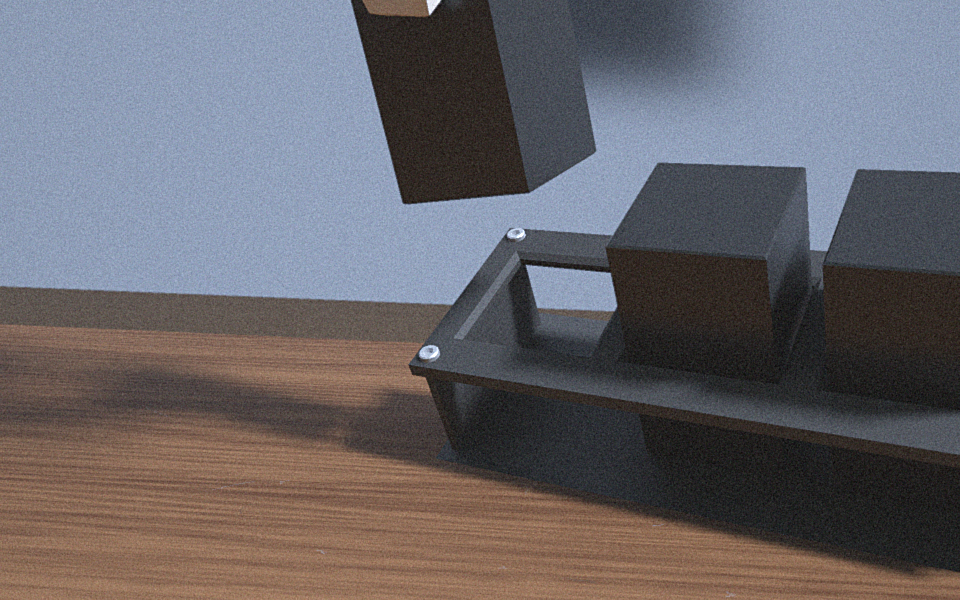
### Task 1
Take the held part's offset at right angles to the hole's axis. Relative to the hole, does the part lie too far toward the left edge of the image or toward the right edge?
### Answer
It lies too far toward the left edge.
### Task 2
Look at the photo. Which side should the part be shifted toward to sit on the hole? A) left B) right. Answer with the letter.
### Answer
B
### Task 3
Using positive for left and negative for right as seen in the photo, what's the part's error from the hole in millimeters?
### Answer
+5.3 mm
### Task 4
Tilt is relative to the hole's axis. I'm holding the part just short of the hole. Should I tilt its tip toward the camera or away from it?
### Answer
Away from the camera.
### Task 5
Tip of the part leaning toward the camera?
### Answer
Yes
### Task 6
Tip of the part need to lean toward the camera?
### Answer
No
